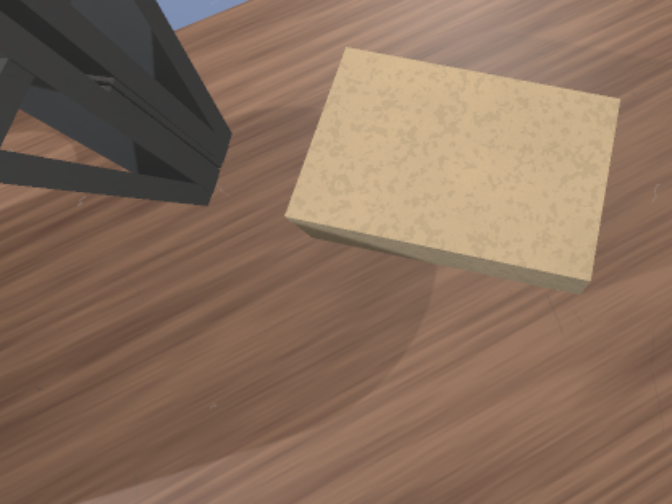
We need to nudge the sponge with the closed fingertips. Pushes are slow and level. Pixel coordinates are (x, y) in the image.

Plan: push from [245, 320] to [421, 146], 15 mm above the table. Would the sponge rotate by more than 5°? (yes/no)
yes
